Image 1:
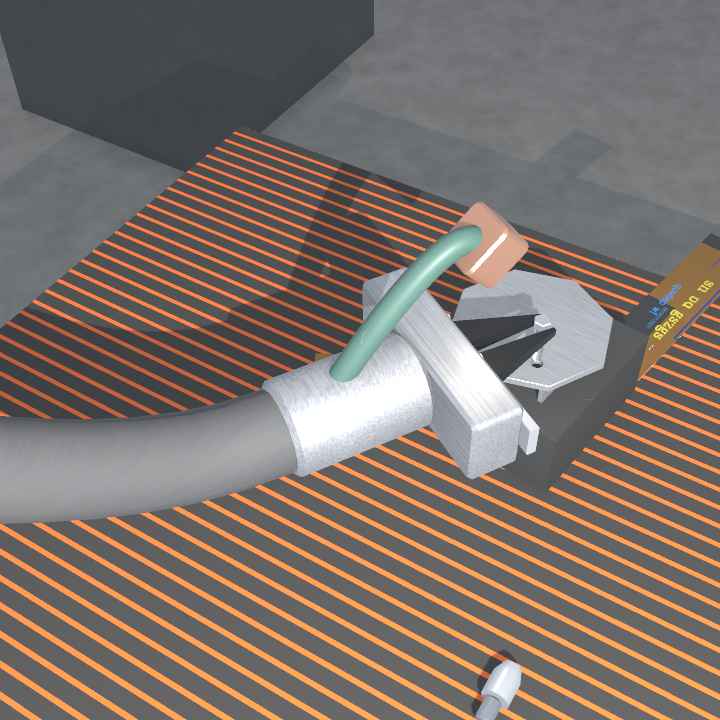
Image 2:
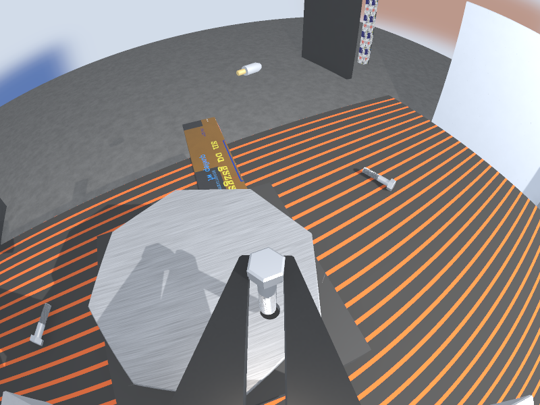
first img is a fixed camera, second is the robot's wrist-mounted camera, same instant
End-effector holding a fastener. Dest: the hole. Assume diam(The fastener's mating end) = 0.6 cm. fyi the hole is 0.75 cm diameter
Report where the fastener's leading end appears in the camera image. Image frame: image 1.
[536, 358]

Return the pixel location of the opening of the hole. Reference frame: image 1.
[537, 363]

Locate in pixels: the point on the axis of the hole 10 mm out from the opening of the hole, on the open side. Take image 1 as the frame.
[539, 351]

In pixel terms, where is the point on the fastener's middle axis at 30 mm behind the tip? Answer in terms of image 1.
[542, 321]

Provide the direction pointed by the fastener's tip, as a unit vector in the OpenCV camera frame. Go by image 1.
[0.01, 0.69, 0.72]

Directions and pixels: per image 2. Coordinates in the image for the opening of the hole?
[269, 310]

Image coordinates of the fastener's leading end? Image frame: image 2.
[267, 307]

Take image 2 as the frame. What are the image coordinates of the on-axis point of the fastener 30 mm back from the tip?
[266, 266]

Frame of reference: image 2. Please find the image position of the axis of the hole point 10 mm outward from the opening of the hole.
[269, 299]

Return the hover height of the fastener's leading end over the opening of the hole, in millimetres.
3.5 mm

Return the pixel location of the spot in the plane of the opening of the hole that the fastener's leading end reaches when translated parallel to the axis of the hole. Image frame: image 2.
[268, 310]

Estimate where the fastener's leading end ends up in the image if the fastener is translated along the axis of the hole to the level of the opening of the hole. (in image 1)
[536, 362]

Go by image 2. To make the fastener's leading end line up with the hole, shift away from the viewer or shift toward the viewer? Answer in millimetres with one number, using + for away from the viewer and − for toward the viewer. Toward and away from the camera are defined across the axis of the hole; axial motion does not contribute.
0.3

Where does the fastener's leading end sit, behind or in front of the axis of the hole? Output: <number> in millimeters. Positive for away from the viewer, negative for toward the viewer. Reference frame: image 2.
-0.3

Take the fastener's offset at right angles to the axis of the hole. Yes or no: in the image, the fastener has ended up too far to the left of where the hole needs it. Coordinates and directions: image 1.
Yes

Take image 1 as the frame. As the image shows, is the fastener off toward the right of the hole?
No

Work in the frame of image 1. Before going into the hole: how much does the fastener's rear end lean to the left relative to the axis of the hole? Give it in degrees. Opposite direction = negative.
0
